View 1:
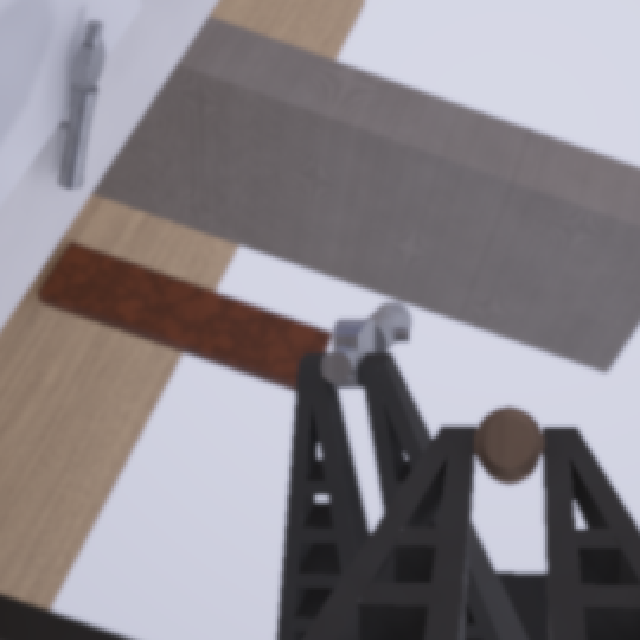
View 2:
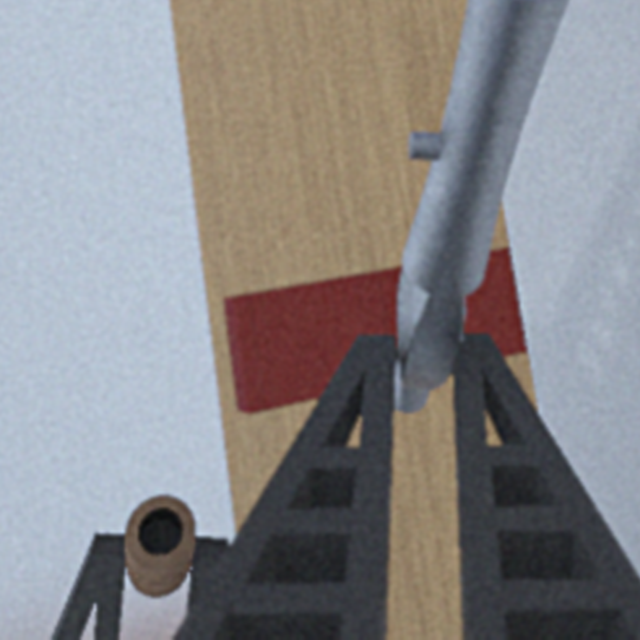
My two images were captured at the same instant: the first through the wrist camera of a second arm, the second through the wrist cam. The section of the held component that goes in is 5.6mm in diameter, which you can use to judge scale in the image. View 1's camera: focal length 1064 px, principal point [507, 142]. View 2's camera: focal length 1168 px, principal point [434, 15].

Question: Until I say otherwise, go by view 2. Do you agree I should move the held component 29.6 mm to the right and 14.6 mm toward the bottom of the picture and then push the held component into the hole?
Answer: No. That move goes the wrong way. Swing the held component's back end 15.9 deg toward the bottom of the picture, pivoting on its tip. Move the held component 29.6 mm to the left and 14.6 mm toward the bottom of the picture. Then slide it straight in.
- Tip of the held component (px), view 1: [336, 367]
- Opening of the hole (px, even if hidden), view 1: [509, 452]
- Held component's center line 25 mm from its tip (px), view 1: [360, 347]
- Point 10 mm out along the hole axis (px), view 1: [509, 456]
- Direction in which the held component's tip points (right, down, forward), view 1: [-0.03, -0.06, -1.00]
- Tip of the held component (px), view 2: [406, 395]
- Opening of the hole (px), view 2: [160, 531]
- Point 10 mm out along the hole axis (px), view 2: [161, 514]
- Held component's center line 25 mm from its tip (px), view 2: [440, 275]
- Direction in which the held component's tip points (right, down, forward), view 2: [-0.17, 0.77, 0.62]
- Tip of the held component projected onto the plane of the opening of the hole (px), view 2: [386, 429]
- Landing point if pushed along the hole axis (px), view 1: [320, 353]
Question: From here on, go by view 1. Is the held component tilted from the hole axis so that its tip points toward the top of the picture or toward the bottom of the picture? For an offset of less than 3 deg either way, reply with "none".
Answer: Down
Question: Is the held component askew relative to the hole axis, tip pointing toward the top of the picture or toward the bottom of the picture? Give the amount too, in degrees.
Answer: 15.9 deg down
